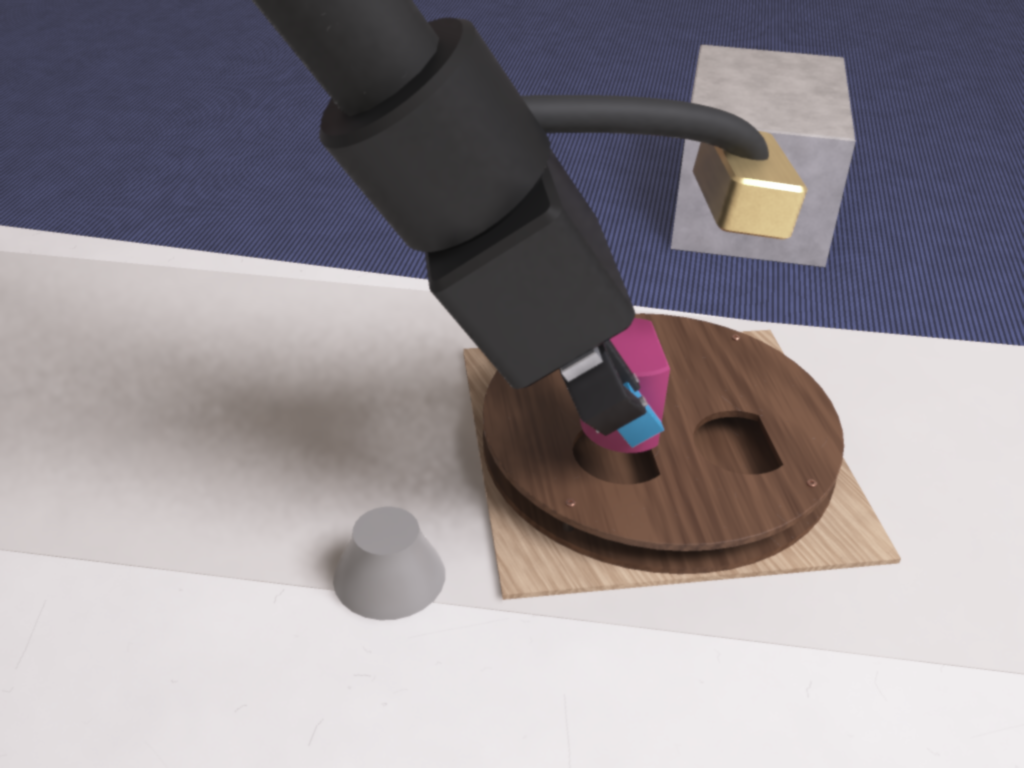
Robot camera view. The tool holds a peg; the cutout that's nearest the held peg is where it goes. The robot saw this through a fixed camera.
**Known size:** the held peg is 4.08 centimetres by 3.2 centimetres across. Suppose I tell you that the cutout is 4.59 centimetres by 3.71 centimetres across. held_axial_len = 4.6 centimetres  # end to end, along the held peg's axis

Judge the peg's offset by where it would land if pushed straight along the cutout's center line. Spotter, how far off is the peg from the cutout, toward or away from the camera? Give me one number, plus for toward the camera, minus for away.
-2.1 mm

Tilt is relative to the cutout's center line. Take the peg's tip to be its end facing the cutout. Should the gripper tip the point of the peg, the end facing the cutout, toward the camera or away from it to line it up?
Toward the camera

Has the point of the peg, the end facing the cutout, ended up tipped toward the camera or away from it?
Away from it
